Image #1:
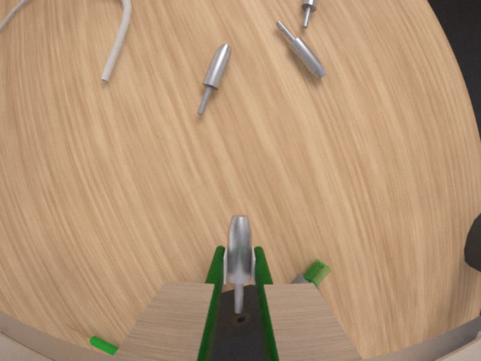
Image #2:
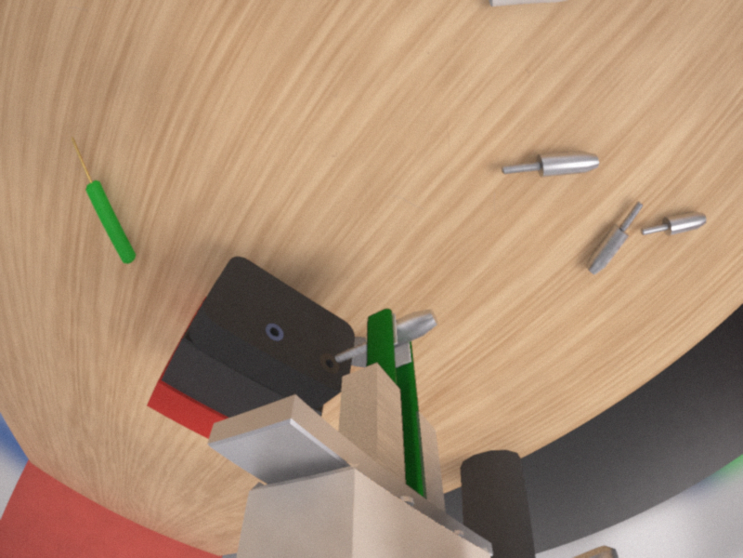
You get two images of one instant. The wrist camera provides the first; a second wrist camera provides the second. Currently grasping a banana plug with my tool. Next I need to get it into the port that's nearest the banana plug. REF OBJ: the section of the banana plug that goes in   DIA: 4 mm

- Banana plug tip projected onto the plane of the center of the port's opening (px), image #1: (242, 319)
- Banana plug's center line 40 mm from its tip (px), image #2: (419, 323)
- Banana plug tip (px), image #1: (238, 312)
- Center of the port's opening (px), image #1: (241, 319)
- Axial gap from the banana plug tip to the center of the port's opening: 0.005 m
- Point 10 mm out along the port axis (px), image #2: (342, 352)
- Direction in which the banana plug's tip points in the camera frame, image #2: [-0.86, 0.42, 0.29]
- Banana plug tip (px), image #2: (336, 359)

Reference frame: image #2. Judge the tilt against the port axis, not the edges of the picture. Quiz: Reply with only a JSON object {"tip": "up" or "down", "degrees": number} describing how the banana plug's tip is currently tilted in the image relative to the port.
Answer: {"tip": "up", "degrees": 15}

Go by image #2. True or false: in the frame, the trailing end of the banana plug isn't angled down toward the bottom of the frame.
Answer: False
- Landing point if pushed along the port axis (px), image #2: (330, 364)

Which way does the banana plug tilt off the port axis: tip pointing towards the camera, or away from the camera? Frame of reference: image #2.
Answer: Towards

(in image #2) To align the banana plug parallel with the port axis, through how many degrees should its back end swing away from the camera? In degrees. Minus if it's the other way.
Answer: -14
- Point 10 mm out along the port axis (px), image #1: (234, 304)
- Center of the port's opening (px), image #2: (329, 363)
